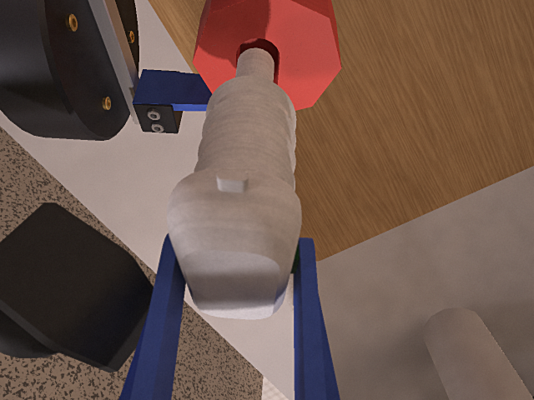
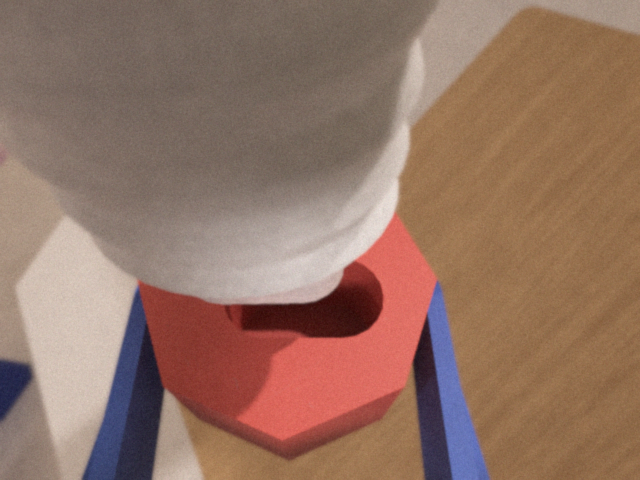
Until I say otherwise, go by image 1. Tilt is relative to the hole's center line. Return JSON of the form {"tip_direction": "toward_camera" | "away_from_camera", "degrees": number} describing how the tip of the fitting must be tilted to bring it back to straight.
{"tip_direction": "toward_camera", "degrees": 2.5}
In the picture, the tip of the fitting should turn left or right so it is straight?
left
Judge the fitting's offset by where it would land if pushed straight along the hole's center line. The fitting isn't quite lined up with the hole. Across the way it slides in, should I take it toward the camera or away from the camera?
away
